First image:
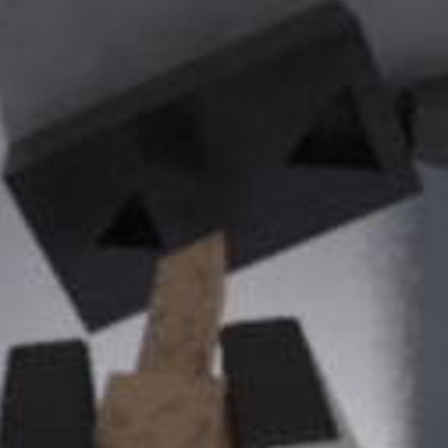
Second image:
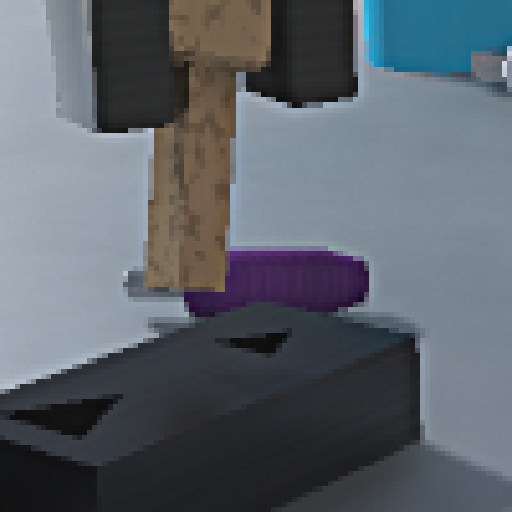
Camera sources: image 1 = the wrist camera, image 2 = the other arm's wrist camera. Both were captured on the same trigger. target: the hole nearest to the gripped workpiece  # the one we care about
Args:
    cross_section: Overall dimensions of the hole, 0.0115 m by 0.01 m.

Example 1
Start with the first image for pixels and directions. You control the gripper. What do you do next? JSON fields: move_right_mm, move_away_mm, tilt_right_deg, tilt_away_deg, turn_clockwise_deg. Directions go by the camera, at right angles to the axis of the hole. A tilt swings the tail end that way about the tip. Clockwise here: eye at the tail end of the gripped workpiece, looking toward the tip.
{"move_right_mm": -9.7, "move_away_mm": -2.8, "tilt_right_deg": 14, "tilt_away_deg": -13, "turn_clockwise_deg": -19}
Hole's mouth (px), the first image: [133, 229]
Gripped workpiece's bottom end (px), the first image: [203, 260]
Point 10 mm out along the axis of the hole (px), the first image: [135, 256]
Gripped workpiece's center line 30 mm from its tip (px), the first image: [174, 408]
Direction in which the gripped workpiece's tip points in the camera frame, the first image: [0.13, -0.66, 0.74]
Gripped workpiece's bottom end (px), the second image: [182, 288]
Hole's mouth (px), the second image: [259, 342]
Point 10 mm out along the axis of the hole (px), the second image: [255, 273]
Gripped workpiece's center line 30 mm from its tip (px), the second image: [195, 69]
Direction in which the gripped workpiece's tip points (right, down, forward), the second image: [-0.04, 1.00, -0.08]
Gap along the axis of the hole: 0.0090 m
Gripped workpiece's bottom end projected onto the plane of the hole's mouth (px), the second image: [186, 352]
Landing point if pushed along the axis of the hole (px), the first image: [197, 236]

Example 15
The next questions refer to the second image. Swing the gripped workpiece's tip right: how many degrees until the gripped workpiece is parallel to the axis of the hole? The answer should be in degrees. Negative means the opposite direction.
7

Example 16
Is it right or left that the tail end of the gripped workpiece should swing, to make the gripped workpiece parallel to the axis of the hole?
Left
